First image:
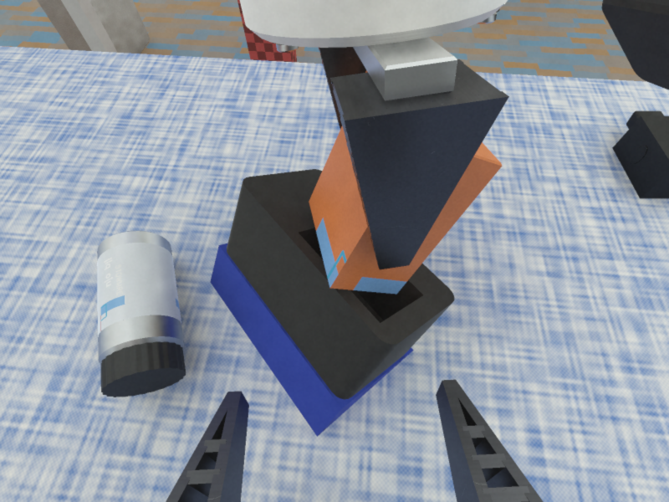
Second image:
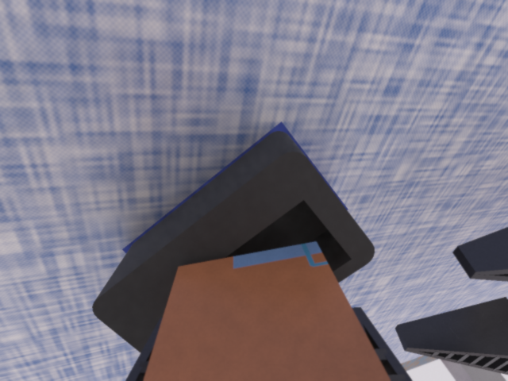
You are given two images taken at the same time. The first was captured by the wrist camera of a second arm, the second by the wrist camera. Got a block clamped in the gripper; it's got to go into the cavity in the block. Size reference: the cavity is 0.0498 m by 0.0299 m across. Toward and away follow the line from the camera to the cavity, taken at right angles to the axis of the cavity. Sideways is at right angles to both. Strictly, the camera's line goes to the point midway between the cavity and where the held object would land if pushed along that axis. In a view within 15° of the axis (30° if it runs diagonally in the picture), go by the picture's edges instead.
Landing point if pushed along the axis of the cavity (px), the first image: (347, 249)
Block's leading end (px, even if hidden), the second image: (254, 287)
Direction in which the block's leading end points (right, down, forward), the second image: [-0.06, -0.31, 0.95]
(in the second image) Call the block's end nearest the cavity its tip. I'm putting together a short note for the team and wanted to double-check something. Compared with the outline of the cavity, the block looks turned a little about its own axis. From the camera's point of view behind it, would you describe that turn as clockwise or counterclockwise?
Clockwise
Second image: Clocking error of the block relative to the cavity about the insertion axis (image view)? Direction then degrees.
CW 29.1 deg
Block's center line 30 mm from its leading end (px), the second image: (261, 353)
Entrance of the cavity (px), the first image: (360, 263)
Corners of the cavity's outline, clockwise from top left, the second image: (193, 280), (303, 199), (351, 259), (245, 330)
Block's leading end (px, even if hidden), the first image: (349, 245)
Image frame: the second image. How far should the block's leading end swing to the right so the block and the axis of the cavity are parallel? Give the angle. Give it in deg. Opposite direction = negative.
+1.7
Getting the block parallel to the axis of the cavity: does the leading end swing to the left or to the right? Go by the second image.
Right
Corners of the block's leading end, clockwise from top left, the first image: (309, 203), (363, 213), (394, 293), (330, 287)
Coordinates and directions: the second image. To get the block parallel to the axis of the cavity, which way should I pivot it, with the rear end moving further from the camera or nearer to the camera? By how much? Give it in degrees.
Further, 1.2°
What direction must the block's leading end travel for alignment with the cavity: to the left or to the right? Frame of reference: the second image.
Right
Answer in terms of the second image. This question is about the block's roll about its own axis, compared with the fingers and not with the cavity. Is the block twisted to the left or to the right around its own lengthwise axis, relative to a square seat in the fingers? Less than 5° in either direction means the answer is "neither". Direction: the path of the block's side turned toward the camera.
Left
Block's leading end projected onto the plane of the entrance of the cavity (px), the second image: (254, 283)
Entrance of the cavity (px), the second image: (272, 269)
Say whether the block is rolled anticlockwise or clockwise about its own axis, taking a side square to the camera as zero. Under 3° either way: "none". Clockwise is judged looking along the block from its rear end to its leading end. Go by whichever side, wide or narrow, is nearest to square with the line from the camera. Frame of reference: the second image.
Anticlockwise
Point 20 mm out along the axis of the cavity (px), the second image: (278, 307)
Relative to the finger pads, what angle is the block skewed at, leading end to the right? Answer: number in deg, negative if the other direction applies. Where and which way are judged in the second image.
-2.5
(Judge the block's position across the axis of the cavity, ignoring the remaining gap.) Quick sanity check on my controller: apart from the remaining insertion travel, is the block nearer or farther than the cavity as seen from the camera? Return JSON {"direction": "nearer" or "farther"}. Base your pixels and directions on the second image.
{"direction": "farther"}
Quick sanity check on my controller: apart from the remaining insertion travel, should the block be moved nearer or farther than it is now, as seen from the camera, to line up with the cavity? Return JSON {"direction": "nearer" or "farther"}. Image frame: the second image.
{"direction": "nearer"}
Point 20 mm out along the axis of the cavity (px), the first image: (382, 227)
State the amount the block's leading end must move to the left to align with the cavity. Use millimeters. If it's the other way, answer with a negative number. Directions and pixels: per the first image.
-8.0
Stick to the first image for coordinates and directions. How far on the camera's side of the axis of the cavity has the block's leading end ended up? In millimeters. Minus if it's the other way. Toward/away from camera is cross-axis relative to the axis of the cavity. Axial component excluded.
-3.7
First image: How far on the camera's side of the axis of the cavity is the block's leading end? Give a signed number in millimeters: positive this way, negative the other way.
-3.7
